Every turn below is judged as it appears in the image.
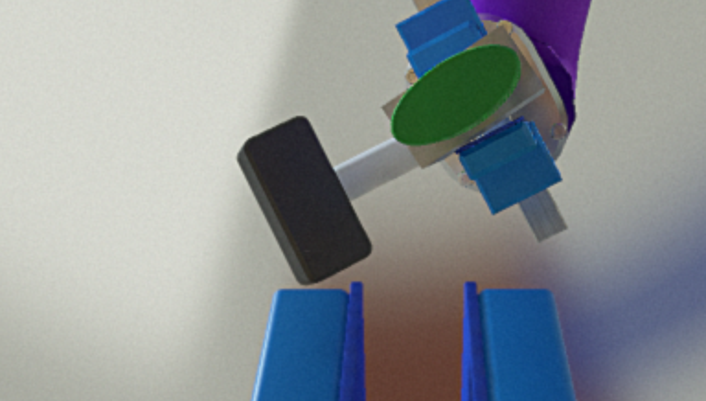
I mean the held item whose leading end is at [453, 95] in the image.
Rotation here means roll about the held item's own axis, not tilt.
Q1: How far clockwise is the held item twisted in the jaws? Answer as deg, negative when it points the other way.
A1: -6.5
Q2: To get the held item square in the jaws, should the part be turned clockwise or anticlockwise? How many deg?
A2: clockwise, 6.5°
